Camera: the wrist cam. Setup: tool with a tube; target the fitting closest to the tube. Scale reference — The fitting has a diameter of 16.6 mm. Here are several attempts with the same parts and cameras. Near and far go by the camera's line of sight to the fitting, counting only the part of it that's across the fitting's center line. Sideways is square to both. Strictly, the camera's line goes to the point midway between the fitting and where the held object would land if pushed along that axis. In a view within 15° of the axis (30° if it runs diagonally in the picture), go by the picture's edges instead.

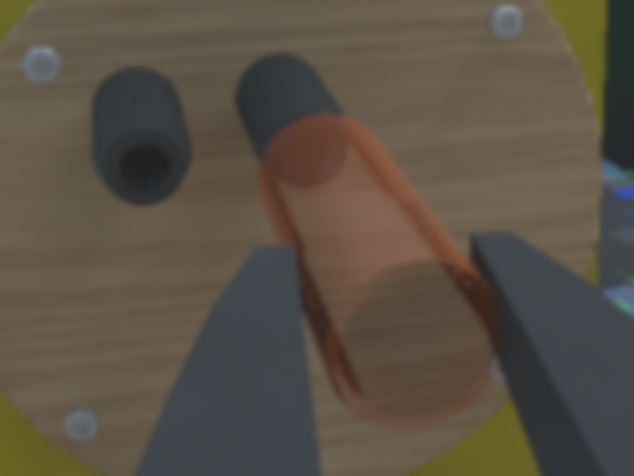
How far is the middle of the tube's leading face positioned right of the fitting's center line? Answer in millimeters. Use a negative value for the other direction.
-0.1

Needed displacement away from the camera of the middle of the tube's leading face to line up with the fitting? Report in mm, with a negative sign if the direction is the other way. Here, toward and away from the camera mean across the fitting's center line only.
-0.1

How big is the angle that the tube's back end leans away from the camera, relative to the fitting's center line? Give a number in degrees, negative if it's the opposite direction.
-1.0
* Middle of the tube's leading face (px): (321, 177)
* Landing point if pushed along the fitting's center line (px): (308, 152)

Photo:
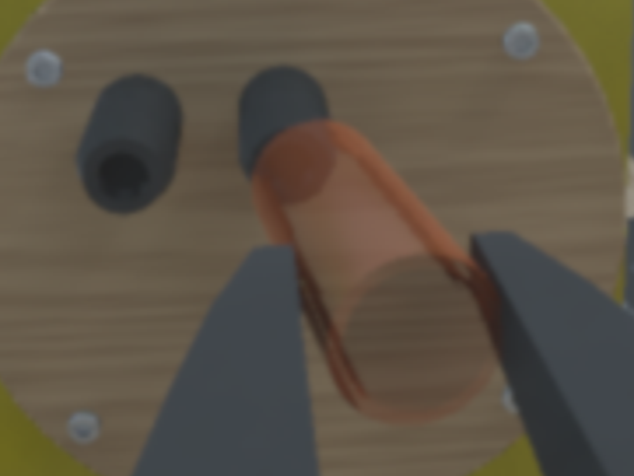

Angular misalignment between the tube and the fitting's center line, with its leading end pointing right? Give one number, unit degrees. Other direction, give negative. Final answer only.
-8.5

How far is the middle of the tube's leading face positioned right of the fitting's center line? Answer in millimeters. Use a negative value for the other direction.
3.8

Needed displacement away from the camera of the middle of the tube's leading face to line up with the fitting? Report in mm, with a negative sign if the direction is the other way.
-0.6

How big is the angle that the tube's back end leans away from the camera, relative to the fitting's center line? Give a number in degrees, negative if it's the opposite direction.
-1.4
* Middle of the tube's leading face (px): (316, 184)
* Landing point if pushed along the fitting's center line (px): (313, 166)

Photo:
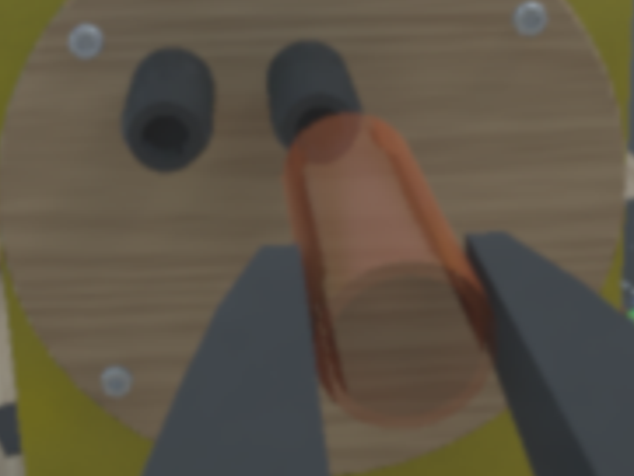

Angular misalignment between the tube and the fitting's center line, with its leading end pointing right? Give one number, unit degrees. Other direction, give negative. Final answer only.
-0.8

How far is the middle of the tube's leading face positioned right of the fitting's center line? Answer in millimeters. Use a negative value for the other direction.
2.5

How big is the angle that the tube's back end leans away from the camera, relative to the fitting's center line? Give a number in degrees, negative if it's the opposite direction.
-0.2
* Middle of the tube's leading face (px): (348, 176)
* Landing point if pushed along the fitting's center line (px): (334, 128)

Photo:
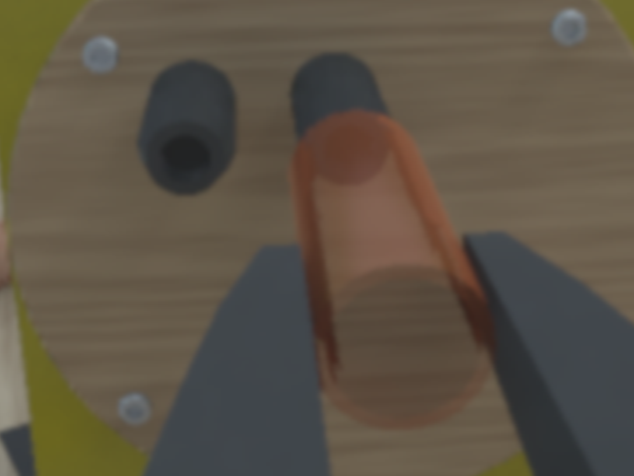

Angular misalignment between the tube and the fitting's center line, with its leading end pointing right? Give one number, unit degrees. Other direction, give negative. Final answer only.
0.0

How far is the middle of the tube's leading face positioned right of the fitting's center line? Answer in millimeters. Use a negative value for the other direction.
0.0

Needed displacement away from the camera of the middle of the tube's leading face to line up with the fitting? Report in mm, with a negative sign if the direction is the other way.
0.0

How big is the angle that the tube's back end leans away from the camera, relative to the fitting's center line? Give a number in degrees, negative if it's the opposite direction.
0.0
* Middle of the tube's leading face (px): (355, 173)
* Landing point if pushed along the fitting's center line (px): (348, 149)

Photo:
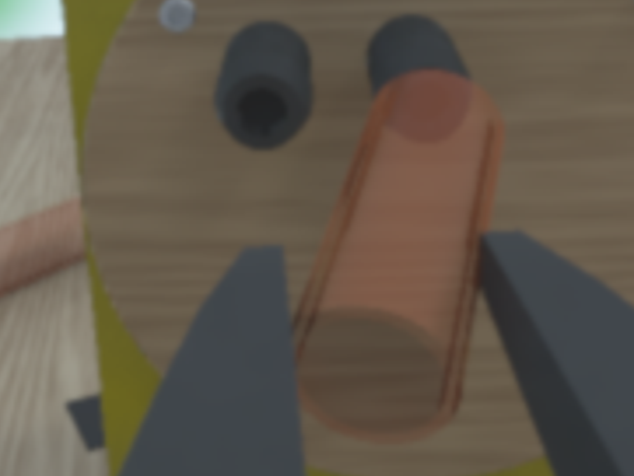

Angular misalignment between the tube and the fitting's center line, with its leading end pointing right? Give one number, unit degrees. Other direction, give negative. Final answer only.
17.8

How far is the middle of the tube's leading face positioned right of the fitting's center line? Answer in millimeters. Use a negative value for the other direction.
0.0

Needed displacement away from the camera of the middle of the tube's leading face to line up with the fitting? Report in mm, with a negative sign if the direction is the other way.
0.1

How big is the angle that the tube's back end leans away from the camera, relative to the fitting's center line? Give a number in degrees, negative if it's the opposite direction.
8.7
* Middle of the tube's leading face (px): (436, 128)
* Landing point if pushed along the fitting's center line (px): (427, 105)
